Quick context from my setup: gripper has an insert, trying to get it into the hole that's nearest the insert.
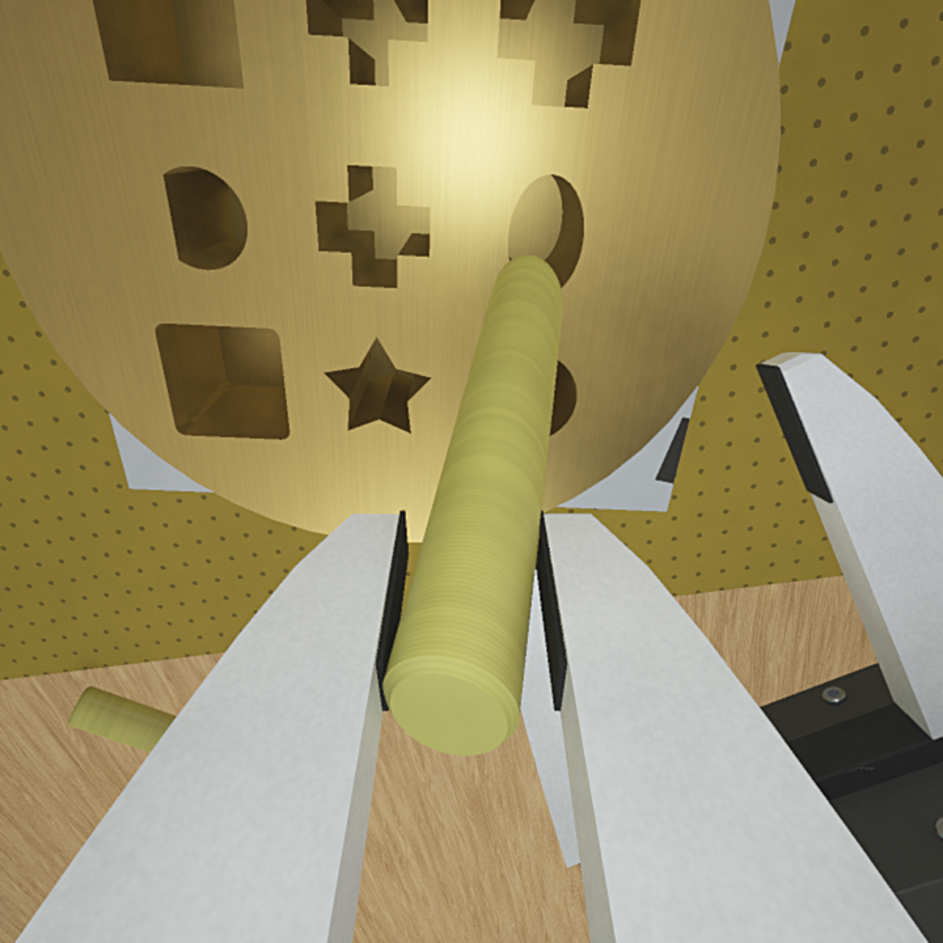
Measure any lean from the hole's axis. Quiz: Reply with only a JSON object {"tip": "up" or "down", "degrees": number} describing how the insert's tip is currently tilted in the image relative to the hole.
{"tip": "up", "degrees": 16.1}

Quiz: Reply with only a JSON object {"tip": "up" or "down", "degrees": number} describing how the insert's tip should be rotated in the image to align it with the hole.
{"tip": "down", "degrees": 16.1}

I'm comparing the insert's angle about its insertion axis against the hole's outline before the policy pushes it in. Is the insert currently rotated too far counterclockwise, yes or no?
Yes.

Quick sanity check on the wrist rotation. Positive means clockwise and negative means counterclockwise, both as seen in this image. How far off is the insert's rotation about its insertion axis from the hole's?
-2.9°

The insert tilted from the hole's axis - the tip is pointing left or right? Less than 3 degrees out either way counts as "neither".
right

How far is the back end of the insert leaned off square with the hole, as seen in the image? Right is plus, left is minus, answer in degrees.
-9.3°

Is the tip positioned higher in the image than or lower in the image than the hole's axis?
lower

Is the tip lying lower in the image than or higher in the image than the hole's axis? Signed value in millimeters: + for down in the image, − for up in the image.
12

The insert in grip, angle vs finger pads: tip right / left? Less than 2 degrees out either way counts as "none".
right

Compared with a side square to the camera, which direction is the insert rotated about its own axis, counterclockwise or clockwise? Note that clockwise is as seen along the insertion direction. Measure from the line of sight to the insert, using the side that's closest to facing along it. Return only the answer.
counterclockwise

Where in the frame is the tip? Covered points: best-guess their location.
(526, 306)

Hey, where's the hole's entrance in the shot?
(545, 238)

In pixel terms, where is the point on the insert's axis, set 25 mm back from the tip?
(513, 375)

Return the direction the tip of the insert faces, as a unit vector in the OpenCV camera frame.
[0.16, -0.71, 0.69]

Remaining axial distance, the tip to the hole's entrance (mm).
Hard to tell from nearly end-on: probably 6 to 21 mm. A side view would settle it.

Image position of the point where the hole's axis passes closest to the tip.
(551, 246)

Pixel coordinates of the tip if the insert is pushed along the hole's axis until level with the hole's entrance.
(522, 295)
